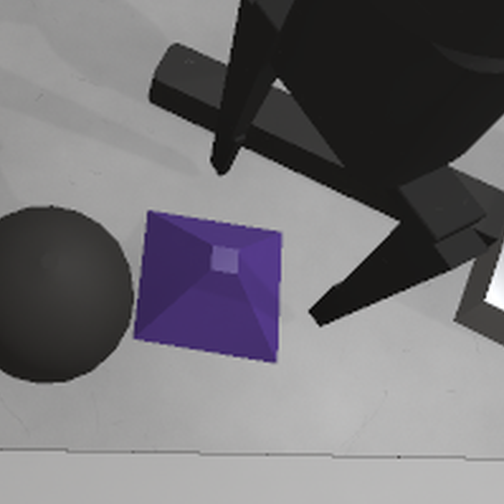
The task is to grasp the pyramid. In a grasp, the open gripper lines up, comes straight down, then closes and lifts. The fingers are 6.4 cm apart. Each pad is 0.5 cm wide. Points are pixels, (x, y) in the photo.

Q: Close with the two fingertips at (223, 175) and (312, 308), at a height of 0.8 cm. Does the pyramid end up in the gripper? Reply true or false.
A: false
